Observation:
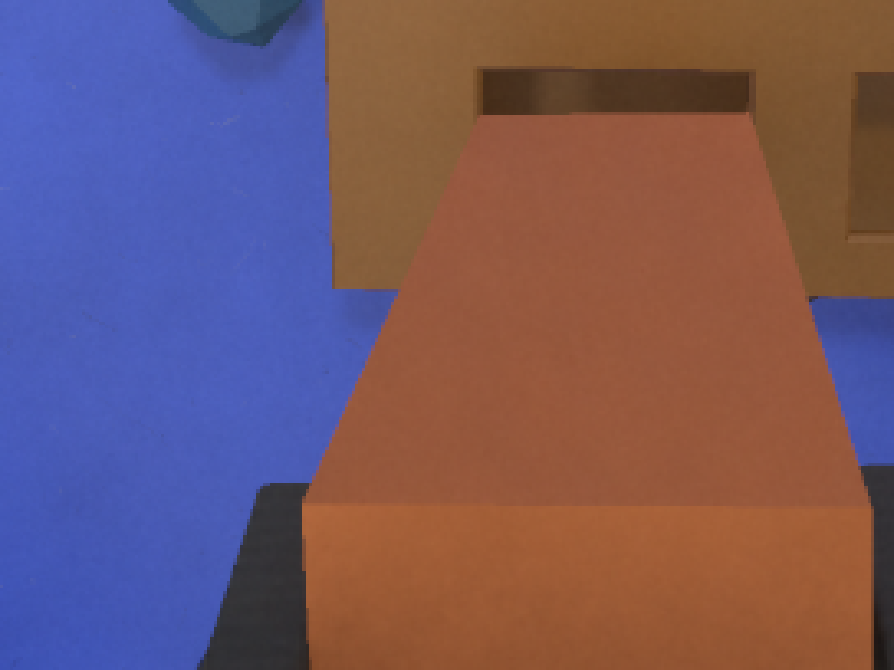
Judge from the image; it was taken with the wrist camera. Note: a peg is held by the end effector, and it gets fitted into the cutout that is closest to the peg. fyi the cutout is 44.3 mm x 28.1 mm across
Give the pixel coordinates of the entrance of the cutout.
[614, 155]

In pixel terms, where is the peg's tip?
[615, 193]

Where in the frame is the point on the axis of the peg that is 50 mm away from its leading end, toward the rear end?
[606, 342]

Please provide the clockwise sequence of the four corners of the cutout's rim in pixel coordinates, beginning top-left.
[481, 72], [750, 76], [744, 236], [482, 231]

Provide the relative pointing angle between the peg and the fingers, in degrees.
10 degrees

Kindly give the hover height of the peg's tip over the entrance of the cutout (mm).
17.6 mm

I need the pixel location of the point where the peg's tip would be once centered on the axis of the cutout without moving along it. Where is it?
[615, 200]

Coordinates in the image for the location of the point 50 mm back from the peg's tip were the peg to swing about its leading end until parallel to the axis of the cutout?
[620, 377]

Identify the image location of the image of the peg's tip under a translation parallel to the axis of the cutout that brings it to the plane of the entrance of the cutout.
[614, 149]

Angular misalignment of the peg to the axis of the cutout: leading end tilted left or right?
Right

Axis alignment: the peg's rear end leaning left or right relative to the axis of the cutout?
Left

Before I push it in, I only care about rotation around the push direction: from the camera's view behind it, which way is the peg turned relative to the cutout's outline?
Counterclockwise

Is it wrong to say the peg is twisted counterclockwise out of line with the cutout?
No

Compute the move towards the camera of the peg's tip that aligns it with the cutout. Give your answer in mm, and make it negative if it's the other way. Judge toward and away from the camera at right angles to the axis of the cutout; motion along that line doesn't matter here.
-1.1

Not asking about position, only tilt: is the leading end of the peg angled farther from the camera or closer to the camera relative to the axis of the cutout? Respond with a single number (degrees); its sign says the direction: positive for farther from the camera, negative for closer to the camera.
5
